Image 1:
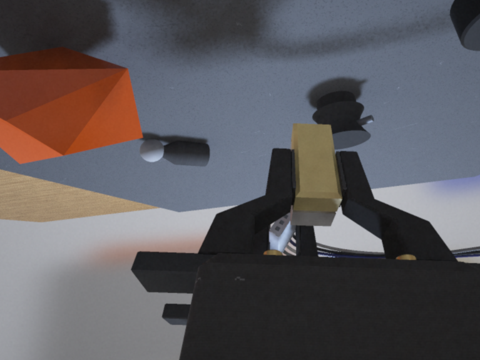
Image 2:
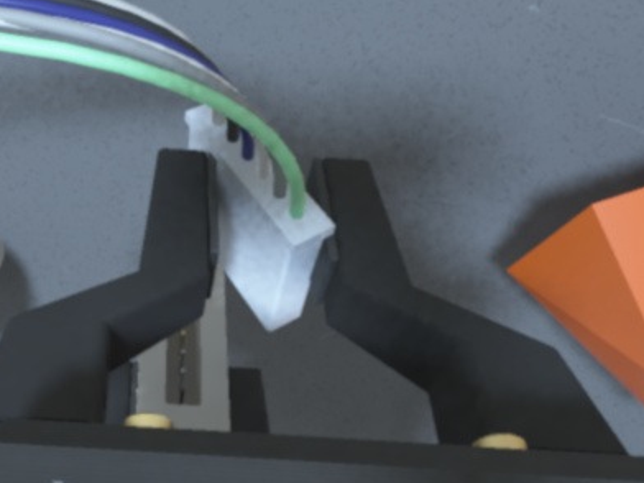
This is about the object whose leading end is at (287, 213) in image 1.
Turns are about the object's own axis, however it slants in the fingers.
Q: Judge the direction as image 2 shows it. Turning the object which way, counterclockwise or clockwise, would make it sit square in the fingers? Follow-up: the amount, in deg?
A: 31.0° clockwise
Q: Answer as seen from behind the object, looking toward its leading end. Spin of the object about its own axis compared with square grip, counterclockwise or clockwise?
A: Counterclockwise
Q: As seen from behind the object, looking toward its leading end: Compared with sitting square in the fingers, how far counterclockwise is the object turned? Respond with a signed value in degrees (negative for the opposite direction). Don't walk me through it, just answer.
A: 31.0
